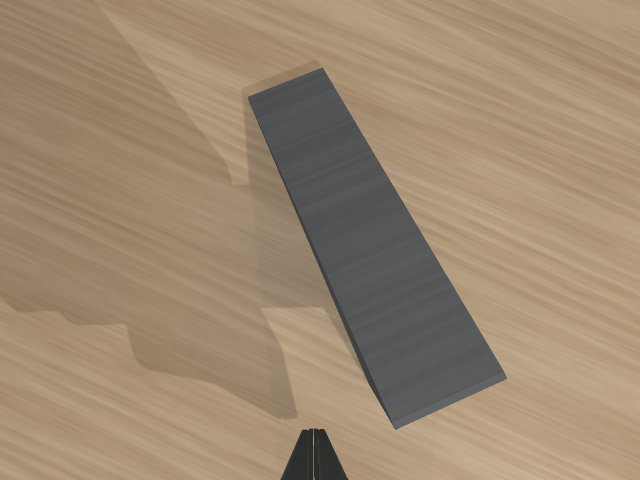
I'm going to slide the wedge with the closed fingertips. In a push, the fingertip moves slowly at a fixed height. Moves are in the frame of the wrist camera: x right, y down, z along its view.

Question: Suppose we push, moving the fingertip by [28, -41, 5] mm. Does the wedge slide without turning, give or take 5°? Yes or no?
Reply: No

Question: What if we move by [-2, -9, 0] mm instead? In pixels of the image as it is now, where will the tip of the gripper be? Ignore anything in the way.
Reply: [307, 422]
